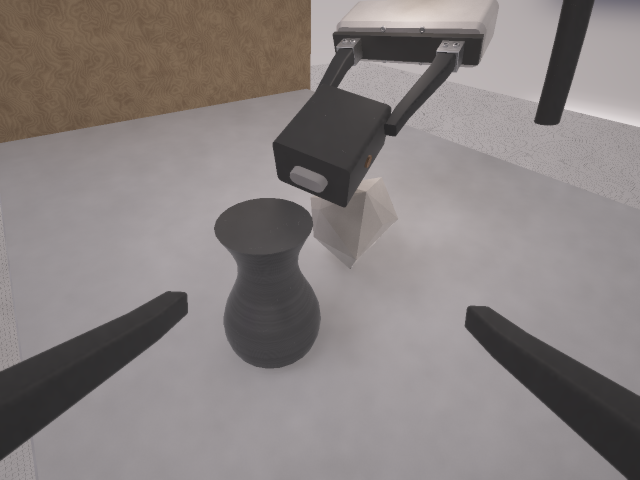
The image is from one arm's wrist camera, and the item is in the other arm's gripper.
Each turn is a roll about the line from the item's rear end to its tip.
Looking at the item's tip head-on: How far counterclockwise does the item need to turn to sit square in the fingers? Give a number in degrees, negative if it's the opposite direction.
13
